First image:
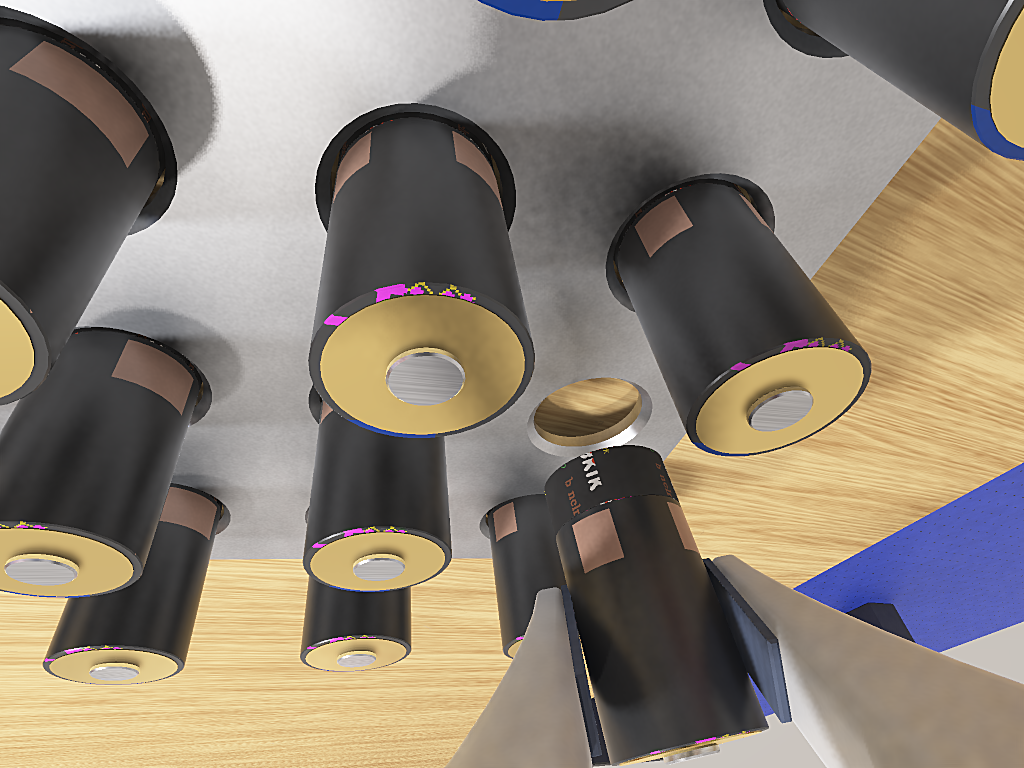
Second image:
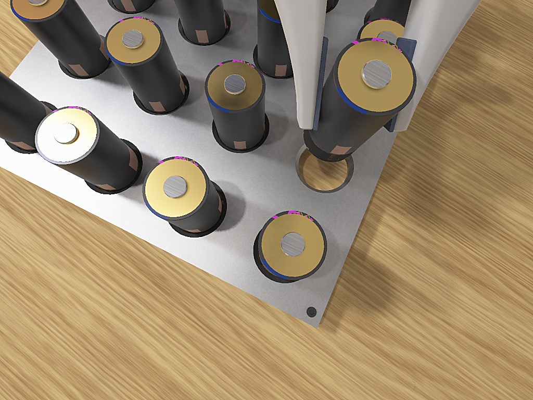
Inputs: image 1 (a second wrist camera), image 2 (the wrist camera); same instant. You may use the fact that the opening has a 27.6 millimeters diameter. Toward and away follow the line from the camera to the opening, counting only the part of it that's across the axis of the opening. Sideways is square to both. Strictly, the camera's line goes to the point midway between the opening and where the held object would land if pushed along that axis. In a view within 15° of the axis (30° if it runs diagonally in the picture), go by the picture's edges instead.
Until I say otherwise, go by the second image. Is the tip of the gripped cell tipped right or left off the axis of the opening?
Left
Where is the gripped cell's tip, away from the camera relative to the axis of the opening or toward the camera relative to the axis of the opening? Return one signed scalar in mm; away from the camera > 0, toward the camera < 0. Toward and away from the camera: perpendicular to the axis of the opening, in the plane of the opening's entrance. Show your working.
The second image: tip at [330, 135], opening at [324, 164]
The first image: tip at [602, 476], opening at [589, 420]
Let g be the gap along the axis, d the offset away from the second image's camera, and s the offset to the right in the second image
s ≈ -4.6 mm
In the second image it looks 12.9 mm out along the axis: 0.4 g + 0.92 d + 0.03 s = 12.9
In the first image it looks 12.3 mm out along the axis: 0.81 g - 0.47 d + 0.34 s = 12.3
Solving: g = 20.2 mm, d = 5.4 mm
Answer: 5.4
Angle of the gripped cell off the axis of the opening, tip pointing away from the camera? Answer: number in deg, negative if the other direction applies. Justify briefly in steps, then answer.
If it were straight, the gripped cell would be seen about 29° from end-on
It's seen about 26° from end-on
Its tail end leans 29 - 26 = 3° toward the camera, so its tip points away from the camera
Answer: 3
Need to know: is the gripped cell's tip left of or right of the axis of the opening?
Left
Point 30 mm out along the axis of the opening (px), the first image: [621, 531]
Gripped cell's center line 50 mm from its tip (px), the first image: [689, 749]
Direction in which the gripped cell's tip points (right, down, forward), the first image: [-0.18, -0.78, 0.60]
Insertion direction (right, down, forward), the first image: [-0.13, -0.74, 0.66]
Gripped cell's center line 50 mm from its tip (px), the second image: [375, 75]
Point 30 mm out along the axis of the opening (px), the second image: [339, 140]
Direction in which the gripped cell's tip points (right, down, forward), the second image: [-0.06, 0.15, 0.99]
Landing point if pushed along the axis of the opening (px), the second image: [321, 152]
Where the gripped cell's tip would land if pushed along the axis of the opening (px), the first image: [582, 404]
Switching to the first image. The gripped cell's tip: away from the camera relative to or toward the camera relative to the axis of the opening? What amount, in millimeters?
Toward, 7.1 mm
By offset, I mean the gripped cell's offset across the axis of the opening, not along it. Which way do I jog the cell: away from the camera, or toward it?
away
